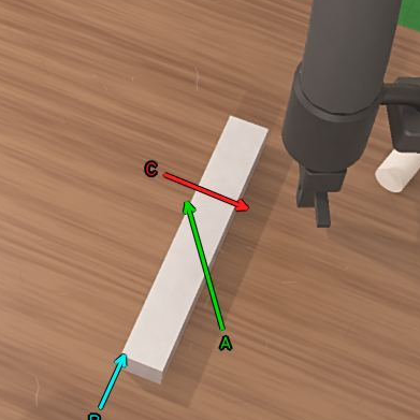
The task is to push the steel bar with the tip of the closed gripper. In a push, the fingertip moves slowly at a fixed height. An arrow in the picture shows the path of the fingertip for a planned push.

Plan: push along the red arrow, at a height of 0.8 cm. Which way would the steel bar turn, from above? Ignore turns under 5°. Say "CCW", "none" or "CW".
CW
